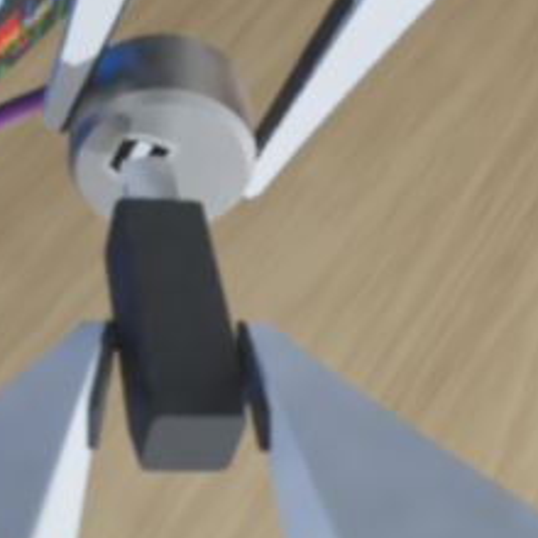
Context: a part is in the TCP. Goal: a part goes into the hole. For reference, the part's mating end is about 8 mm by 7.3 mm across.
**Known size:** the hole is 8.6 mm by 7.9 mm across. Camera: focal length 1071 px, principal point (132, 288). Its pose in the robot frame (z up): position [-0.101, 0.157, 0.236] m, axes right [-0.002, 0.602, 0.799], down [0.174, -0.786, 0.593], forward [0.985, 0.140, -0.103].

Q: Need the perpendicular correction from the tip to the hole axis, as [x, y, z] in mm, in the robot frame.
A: [1.9, -1.4, 0.2]
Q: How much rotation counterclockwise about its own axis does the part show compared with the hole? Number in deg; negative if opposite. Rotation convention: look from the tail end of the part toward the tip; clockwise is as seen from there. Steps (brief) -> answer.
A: Across its tip, its midline runs from (119, 174) to (165, 176)
Matched to the hole, that would run from (121, 169) to (163, 181)
So it's rolled about 15° counterclockwise
So: 15
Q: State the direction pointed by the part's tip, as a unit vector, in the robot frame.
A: [0.54, 0.60, -0.59]
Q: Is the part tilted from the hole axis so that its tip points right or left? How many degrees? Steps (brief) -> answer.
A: Tip at (142, 175)
50 mm back along its center line: (192, 441)
If it were straight, that would be at (145, 447)
The difference has a component of 46.5 px right
At about 8.13 px/mm, that's 46.5 / 8.13 = 5.7 mm
Its tail end leans asin(5.7 / 50) = 7° that way, so its tip points left
So: left, 7°
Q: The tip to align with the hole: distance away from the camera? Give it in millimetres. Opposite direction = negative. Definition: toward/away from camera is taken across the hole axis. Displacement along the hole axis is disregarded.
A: 2.2
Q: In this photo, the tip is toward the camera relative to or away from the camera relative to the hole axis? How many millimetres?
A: toward, 2.2 mm
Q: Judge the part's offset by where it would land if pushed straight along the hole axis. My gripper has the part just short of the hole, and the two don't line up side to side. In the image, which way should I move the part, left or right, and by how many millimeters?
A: Left, 0.7 mm
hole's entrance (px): (137, 160)
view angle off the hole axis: 41°
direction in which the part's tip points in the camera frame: [-0.11, -0.72, 0.68]
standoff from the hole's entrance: 6.1 mm
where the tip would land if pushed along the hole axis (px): (142, 149)
